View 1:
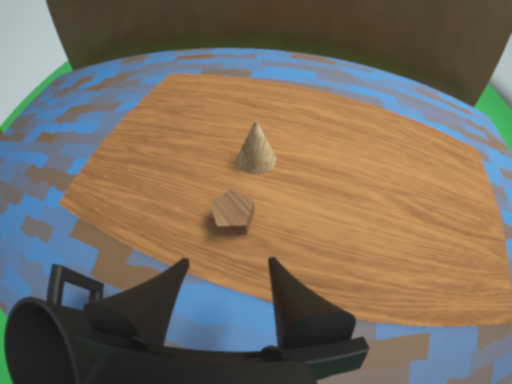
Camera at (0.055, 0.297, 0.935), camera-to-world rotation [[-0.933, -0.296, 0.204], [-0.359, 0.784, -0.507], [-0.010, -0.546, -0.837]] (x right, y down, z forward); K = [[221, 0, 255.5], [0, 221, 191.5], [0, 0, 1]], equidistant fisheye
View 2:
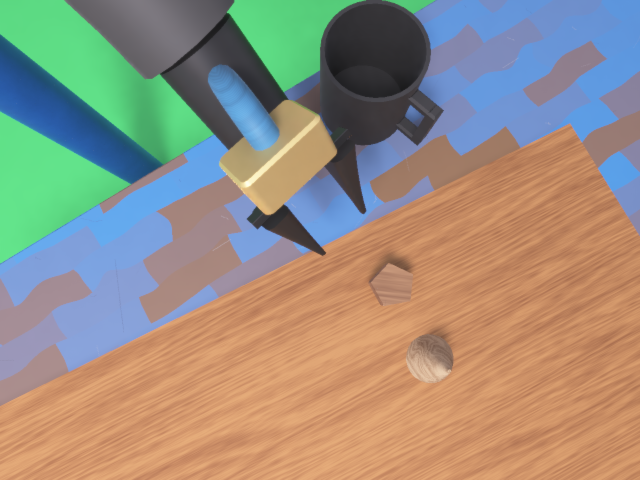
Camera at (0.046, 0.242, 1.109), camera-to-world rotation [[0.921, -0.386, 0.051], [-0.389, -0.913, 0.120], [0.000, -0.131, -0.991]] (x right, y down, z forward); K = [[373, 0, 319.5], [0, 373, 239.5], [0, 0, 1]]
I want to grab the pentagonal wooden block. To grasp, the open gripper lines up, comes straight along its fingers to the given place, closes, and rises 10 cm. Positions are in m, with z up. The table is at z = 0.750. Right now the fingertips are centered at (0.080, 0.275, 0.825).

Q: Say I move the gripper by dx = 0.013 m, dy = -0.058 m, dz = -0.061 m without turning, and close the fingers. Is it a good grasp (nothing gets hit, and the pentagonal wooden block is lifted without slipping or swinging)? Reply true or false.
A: false

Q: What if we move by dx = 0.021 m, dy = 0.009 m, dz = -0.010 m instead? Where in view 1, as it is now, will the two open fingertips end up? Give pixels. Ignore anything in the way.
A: (158, 266) and (226, 268)

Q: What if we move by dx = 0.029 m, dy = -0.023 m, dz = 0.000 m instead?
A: (166, 209) and (233, 207)
